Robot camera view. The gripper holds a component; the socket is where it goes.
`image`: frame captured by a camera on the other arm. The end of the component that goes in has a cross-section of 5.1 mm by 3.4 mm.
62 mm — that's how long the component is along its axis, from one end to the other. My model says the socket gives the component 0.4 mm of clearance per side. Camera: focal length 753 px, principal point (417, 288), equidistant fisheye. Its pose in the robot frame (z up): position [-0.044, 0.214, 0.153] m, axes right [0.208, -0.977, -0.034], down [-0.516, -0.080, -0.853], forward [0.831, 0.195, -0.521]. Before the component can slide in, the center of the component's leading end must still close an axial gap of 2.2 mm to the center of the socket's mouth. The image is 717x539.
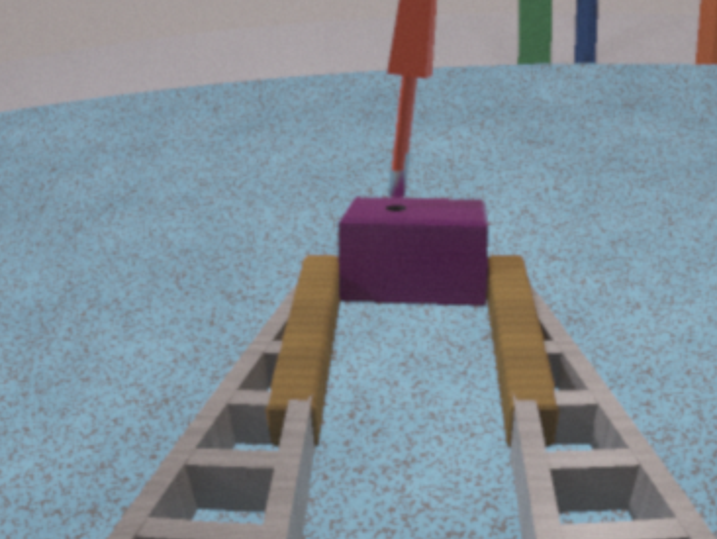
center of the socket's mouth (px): (396, 208)
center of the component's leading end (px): (396, 194)
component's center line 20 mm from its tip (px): (408, 91)
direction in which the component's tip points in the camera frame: [-0.11, 0.93, 0.34]
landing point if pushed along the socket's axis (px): (396, 206)
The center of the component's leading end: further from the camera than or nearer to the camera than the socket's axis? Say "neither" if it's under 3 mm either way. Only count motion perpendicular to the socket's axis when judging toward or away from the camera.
neither
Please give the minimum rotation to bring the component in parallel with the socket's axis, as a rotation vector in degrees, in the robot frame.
[-6, 0, 1]
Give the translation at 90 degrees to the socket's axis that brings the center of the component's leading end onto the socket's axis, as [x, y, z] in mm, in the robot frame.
[-1.7, -0.3, 0.4]
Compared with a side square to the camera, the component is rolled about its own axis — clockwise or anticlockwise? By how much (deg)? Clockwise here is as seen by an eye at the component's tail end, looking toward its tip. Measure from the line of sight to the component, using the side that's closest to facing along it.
Can't tell exactly from this view: probably between 29 degrees clockwise and 6 degrees anticlockwise. A closer look or another angle would help.
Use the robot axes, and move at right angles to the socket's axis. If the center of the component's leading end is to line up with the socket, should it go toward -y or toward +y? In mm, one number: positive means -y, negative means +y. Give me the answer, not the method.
0.3
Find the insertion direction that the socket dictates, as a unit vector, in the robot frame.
[-0.22, 0.00, -0.98]
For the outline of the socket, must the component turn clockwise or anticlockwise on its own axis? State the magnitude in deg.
Hard to tell from this view: somewhere between 23 degrees clockwise and 11 degrees anticlockwise. A closer look or another angle would help.
